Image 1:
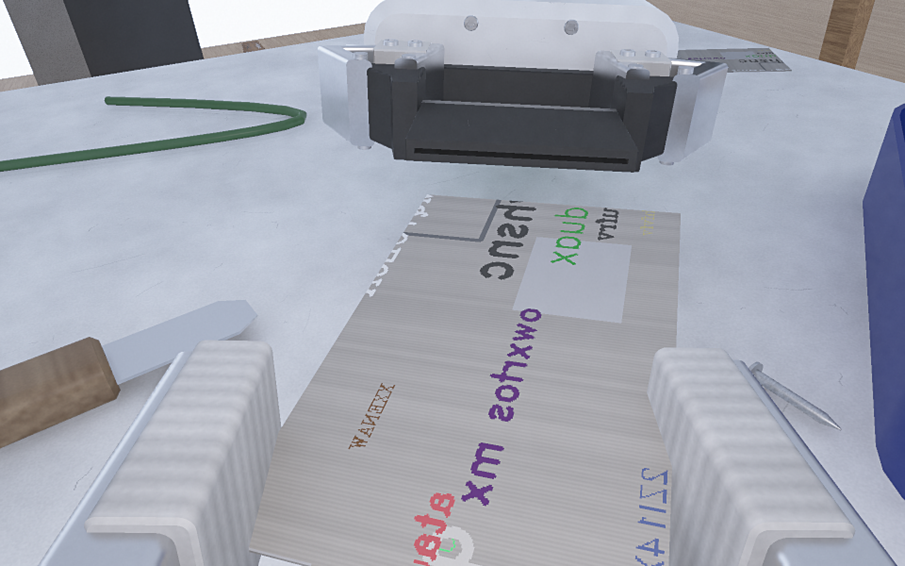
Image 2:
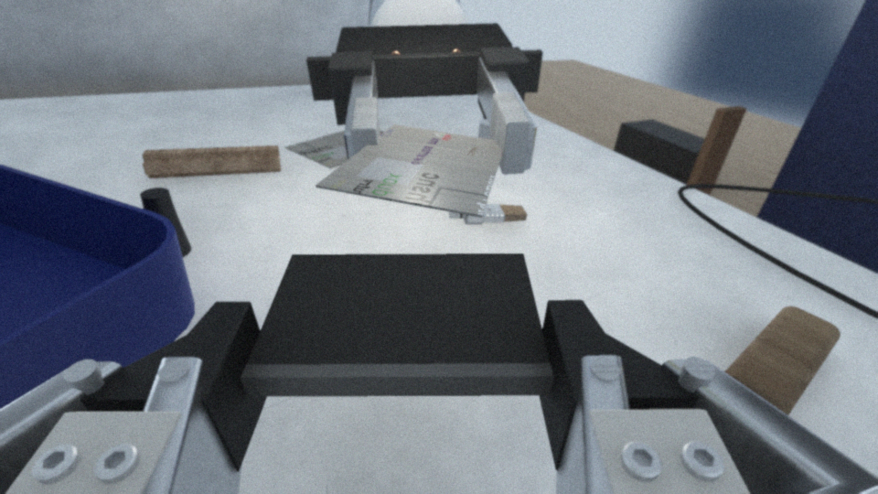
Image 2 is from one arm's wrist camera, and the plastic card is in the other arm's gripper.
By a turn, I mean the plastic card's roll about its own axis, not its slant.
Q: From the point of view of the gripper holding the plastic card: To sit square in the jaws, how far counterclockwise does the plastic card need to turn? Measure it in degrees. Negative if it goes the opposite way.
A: -7

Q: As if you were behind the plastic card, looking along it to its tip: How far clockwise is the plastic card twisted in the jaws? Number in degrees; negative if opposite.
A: -7

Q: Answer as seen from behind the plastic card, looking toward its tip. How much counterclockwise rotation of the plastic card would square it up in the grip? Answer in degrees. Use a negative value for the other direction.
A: -7
